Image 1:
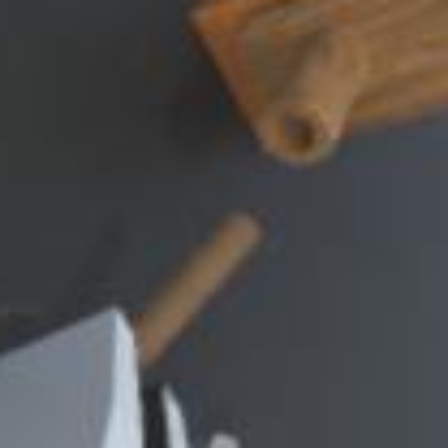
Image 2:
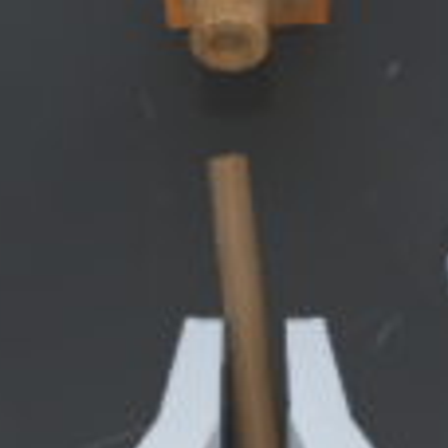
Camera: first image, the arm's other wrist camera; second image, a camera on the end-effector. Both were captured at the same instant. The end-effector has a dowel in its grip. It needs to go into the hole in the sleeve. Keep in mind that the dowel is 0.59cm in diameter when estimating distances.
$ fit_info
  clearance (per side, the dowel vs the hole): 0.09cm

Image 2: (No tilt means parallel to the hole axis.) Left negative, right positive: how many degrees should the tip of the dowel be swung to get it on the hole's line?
6.8°
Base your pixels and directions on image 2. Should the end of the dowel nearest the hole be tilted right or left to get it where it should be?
right
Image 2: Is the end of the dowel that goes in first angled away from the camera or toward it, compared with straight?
toward
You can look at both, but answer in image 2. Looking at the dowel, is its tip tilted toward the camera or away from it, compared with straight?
toward
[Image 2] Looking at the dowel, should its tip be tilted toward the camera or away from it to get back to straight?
away
